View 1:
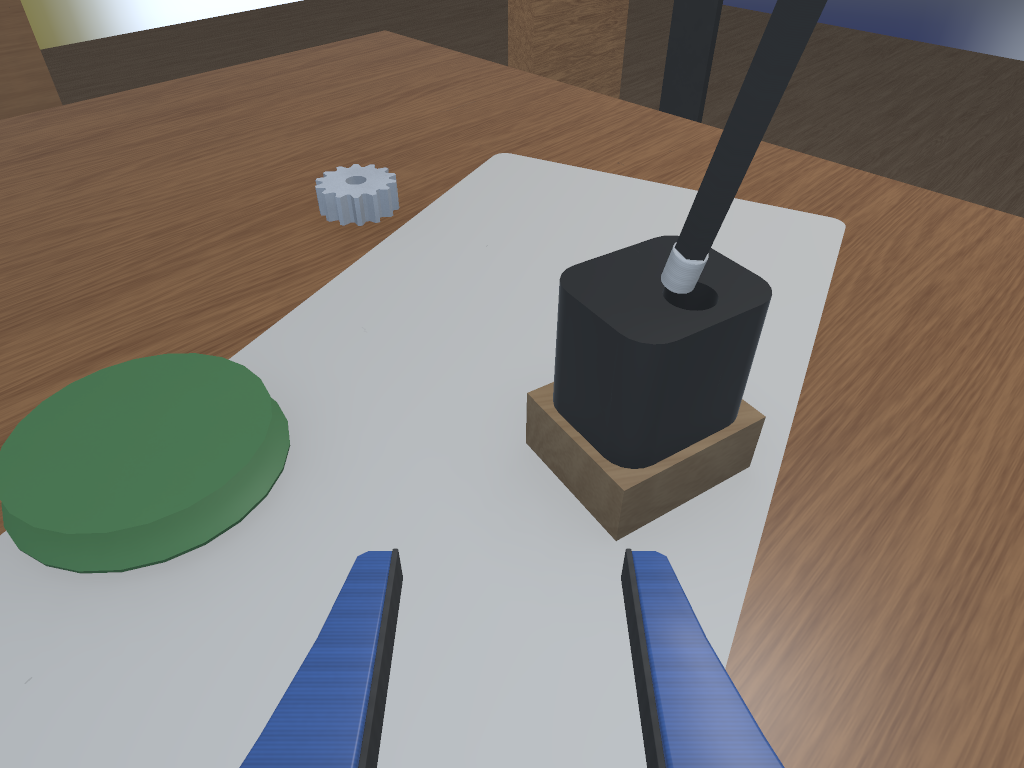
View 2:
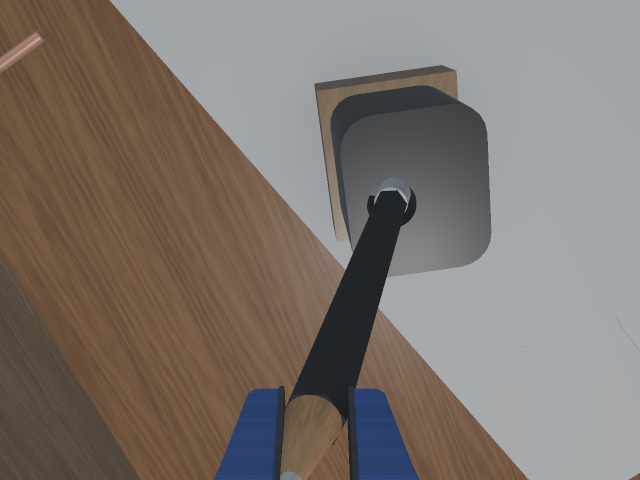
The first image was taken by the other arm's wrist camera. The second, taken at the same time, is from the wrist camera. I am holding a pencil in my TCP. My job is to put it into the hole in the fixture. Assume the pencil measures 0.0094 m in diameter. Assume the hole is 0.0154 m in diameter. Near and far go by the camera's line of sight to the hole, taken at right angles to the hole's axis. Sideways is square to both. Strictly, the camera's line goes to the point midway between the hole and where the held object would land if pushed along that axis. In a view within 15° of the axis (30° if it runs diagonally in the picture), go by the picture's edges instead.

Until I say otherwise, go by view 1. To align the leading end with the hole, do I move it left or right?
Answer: Right

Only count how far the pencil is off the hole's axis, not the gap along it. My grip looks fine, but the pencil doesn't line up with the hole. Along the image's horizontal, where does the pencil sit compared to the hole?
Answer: To the left of it.

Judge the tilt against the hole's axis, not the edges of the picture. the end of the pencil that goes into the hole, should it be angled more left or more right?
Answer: right

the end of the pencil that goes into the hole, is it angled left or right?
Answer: left

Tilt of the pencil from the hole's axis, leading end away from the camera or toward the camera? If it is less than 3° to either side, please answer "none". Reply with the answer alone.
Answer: Away

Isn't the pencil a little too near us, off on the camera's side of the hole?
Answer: Yes

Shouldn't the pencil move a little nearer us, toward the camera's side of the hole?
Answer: No
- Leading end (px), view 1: (676, 283)
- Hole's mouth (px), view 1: (690, 295)
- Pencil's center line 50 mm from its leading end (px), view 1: (749, 119)
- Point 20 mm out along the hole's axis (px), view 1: (703, 230)
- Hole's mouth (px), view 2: (391, 205)
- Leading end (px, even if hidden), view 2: (394, 191)
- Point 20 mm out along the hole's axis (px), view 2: (403, 226)
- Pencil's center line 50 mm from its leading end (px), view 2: (372, 255)
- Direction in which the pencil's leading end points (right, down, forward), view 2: [0.22, -0.35, 0.91]
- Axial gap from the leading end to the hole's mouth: 5 mm
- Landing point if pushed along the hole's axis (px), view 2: (392, 187)
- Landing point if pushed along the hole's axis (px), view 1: (673, 300)
